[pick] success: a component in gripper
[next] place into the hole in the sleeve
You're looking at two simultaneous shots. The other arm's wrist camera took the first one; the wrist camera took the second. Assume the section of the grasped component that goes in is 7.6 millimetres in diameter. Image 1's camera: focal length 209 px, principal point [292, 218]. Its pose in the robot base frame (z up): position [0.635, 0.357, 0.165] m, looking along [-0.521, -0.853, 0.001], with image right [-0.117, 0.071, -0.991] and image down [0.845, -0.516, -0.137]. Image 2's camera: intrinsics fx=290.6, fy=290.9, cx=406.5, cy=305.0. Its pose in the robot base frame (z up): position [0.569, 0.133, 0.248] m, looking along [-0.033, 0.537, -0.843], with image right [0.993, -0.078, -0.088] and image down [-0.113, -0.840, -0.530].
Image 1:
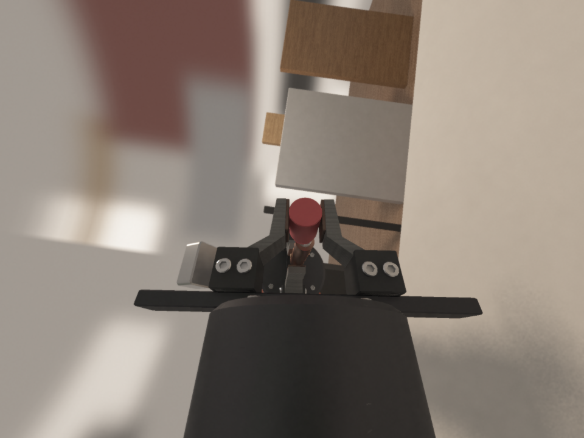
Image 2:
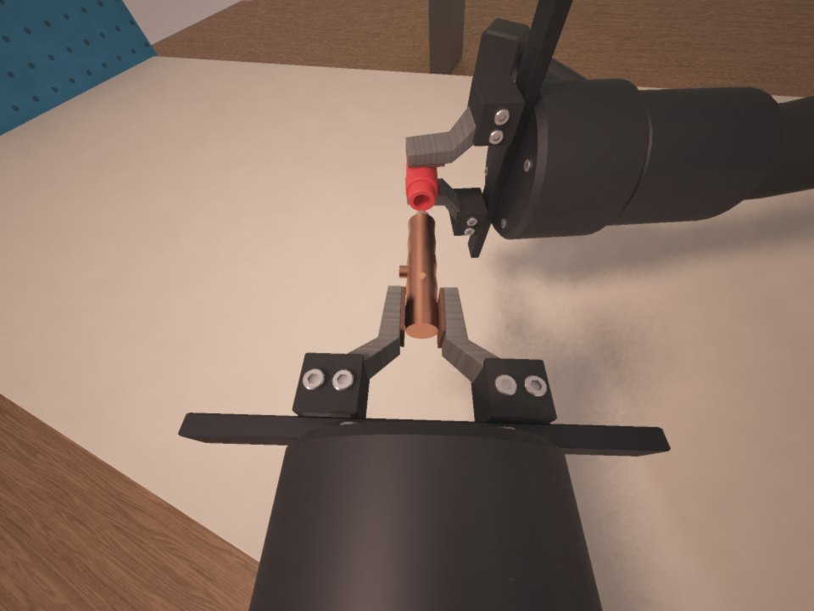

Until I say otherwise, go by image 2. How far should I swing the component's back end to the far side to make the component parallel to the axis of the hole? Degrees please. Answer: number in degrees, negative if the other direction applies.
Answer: 5
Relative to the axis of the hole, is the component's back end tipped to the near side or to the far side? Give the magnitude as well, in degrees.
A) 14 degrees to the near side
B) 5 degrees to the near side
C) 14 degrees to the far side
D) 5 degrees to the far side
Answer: B
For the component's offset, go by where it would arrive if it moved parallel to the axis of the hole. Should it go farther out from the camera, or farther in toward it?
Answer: Farther in toward the camera, 2.4 mm.
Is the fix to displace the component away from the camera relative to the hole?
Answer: No
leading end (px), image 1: [306, 238]
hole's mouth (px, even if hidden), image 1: [302, 234]
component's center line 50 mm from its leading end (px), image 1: [297, 258]
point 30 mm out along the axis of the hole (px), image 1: [300, 249]
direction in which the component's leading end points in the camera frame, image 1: [0.08, -0.42, -0.90]
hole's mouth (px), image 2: [421, 201]
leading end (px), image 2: [421, 216]
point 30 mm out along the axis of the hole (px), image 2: [422, 251]
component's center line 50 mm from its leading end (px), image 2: [421, 306]
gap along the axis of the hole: 7.2 mm
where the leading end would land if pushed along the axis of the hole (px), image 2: [421, 205]
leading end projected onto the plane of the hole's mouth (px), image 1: [306, 234]
